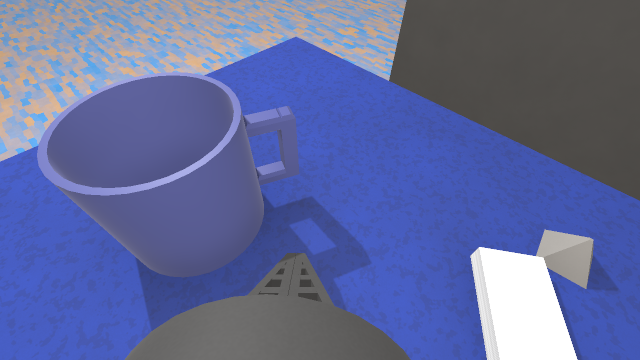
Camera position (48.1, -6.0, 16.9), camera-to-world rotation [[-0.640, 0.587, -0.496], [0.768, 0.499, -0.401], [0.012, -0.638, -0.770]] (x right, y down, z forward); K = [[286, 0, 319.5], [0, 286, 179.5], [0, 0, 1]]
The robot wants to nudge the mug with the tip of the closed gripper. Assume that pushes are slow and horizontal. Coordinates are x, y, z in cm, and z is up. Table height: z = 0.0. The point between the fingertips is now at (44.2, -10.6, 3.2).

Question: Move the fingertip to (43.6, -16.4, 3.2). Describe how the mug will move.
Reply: It slides, and turns counterclockwise by about 10° (seen from above).

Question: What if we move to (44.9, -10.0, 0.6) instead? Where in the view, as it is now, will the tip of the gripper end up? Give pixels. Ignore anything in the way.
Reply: (298, 297)
